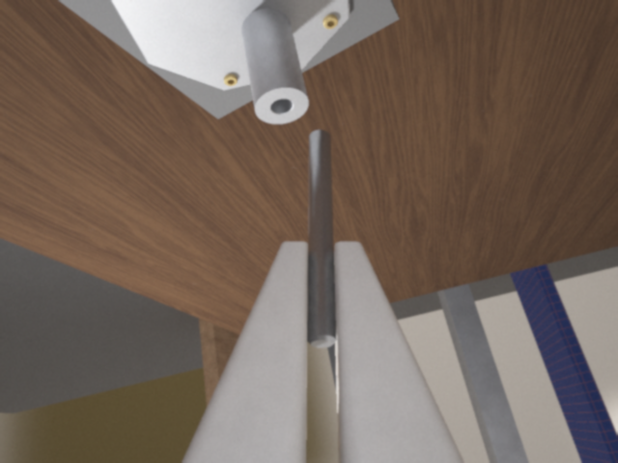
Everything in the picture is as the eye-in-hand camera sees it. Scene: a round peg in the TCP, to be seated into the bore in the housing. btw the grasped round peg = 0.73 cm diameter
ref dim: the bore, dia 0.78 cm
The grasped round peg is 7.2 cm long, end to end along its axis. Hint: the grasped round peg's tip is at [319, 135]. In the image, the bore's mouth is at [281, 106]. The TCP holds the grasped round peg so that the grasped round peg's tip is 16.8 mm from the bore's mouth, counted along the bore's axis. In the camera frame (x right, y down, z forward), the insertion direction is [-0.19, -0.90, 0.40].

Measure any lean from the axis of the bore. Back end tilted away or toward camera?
toward

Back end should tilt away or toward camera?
away

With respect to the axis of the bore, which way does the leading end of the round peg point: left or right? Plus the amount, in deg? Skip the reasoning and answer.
Right, 9.5°

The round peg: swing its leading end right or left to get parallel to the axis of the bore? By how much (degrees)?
Left, 9.5°

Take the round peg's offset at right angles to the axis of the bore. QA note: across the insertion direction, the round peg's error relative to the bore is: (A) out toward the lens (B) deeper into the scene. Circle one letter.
A

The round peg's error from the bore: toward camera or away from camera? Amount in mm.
Toward camera, 2 mm.

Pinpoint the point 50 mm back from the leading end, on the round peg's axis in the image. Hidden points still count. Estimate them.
[321, 267]

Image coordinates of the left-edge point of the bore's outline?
[271, 109]

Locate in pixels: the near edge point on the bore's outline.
[280, 99]

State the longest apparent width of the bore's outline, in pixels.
22 px

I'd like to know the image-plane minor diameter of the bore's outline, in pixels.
14 px

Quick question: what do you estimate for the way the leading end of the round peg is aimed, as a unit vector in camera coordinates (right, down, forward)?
[0.00, -0.83, 0.55]

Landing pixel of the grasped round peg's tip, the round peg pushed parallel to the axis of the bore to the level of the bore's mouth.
[310, 96]

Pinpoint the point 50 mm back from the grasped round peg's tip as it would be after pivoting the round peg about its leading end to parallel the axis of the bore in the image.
[353, 277]
